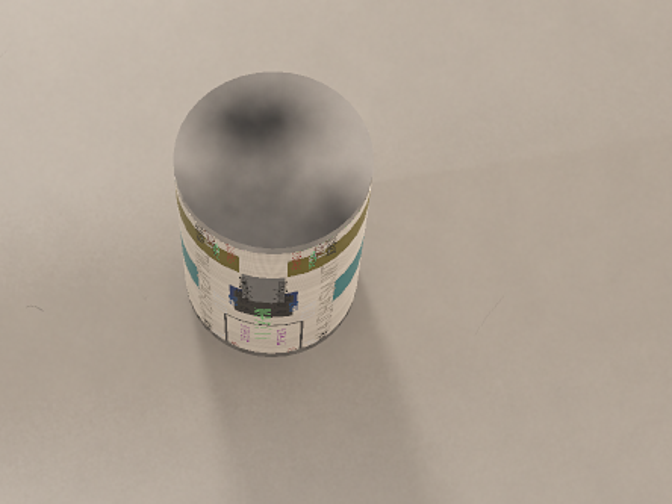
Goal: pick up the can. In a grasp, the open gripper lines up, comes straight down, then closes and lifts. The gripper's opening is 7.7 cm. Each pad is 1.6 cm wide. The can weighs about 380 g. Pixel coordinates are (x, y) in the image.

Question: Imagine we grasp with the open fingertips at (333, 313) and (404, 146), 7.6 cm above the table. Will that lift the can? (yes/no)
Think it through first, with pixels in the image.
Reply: Way in: clear.
The fingers overlap it by 3.4 cm from their tips.
They meet a corner or a slope.
That's too steep for friction to hold.
Answer: no
